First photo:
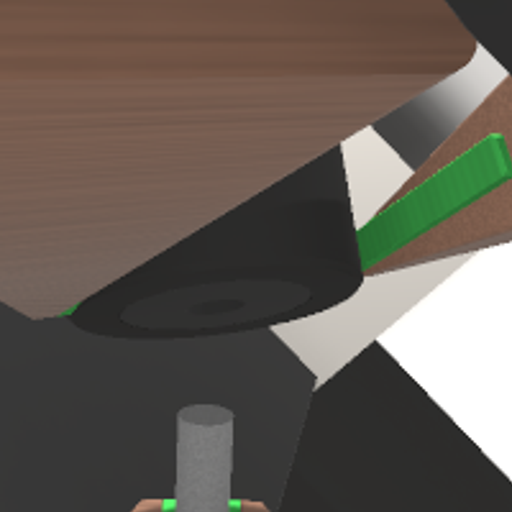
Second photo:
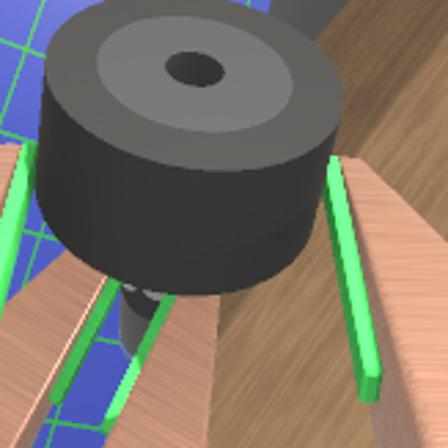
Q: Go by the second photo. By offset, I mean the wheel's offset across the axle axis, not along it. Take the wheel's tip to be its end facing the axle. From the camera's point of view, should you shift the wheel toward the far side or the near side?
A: The far side
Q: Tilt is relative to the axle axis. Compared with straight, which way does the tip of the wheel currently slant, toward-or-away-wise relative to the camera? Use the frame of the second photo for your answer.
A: Toward the camera
